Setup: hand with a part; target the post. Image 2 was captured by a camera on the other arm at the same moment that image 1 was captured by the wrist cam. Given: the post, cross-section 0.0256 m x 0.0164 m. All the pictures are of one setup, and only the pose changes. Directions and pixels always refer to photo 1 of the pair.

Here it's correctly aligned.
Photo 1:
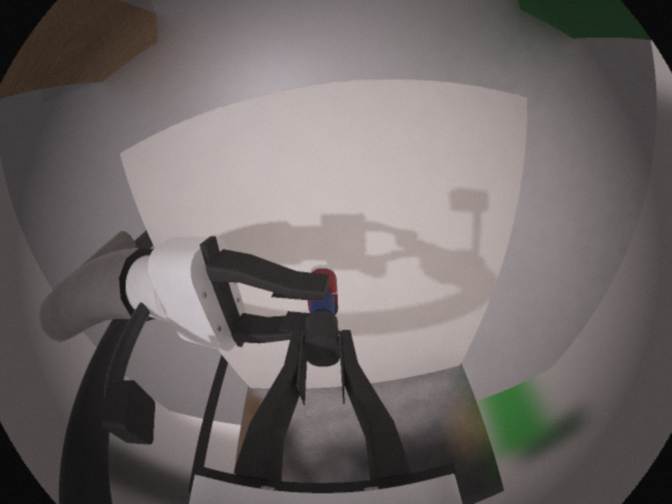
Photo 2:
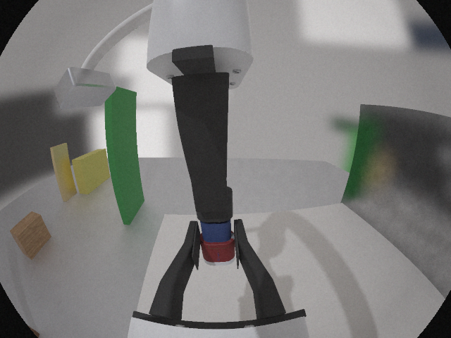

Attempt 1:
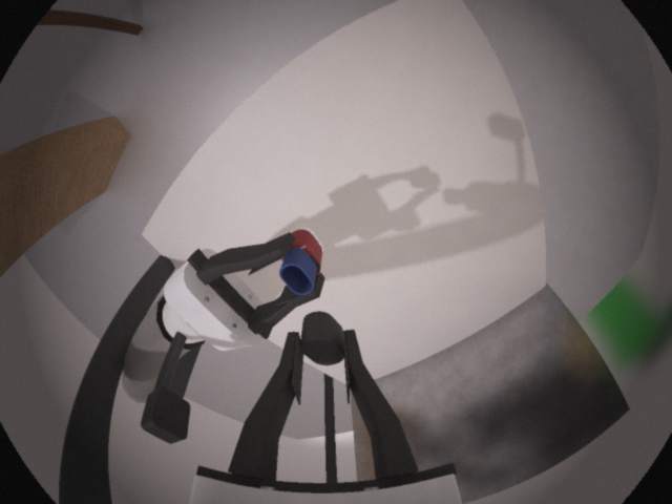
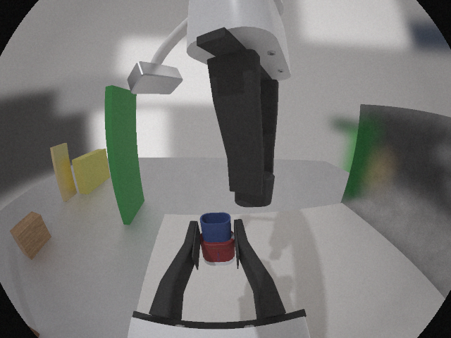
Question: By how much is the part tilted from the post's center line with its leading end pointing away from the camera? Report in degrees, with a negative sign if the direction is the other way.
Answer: -2.4

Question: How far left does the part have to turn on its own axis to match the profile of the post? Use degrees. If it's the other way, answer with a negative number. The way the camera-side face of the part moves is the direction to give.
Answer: +0.3

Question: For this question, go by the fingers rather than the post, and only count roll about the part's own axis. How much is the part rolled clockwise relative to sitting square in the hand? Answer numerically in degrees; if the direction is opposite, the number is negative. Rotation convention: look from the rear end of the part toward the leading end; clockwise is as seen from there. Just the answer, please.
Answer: -29.6

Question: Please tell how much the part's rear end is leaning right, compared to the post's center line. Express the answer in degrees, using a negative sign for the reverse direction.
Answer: +1.3
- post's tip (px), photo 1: (296, 280)
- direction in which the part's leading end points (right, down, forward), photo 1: [-0.02, -0.52, 0.85]

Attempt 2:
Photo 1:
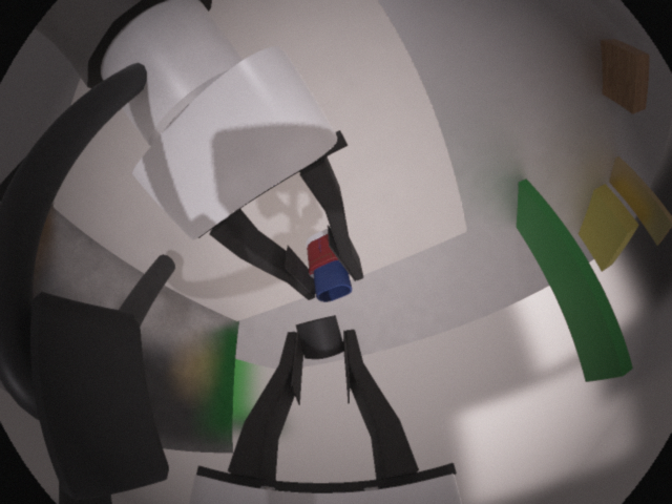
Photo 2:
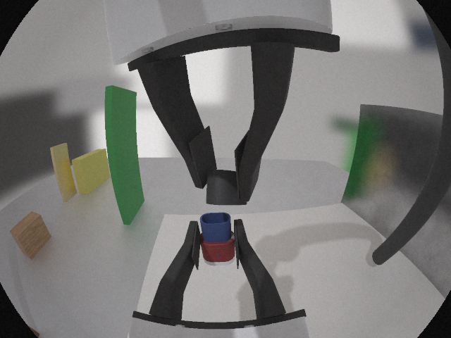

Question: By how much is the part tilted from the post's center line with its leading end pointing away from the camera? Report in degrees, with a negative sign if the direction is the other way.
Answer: -26.7

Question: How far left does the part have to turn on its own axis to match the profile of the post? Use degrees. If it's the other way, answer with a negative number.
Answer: -33.2

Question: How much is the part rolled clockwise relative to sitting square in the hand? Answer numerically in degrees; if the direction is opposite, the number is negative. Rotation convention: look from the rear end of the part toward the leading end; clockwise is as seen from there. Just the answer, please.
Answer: +35.2

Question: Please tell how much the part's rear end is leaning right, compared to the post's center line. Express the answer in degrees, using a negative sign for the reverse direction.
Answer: +6.6
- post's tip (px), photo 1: (334, 293)
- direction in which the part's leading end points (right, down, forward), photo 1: [-0.26, -0.94, 0.22]
